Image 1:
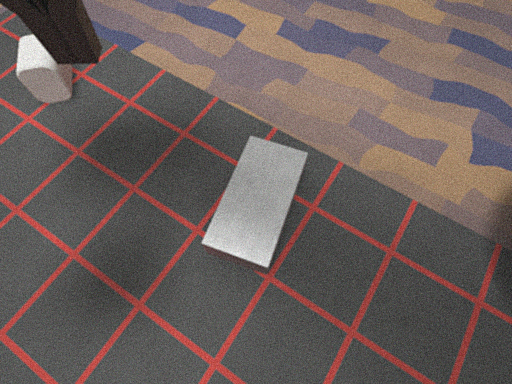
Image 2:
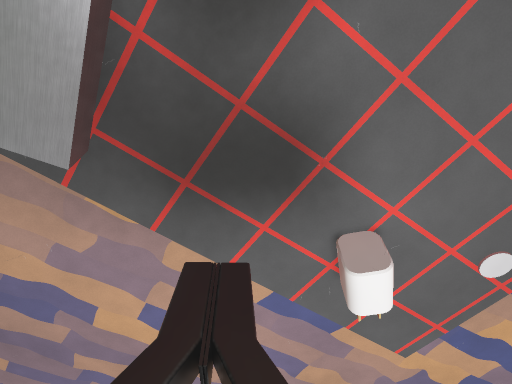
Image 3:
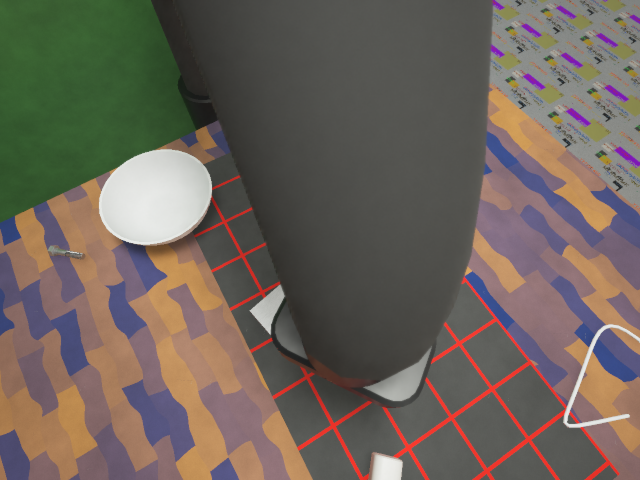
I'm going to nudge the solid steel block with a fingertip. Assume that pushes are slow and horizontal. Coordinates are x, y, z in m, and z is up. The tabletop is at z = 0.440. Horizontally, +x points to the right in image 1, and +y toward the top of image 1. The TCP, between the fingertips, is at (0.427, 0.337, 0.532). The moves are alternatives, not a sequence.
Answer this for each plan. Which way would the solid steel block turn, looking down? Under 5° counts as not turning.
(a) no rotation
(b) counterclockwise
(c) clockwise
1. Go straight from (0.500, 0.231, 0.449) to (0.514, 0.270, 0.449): b
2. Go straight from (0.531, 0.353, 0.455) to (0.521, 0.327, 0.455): a
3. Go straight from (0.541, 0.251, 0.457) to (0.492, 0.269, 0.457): c
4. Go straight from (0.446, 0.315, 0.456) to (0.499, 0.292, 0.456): b
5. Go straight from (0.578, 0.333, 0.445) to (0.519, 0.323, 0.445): b
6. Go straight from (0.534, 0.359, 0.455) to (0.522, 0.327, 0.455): a
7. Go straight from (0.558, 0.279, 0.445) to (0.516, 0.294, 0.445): a
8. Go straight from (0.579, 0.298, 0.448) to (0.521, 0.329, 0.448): b
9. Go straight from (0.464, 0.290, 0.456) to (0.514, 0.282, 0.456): b
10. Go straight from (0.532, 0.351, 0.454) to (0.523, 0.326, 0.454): a
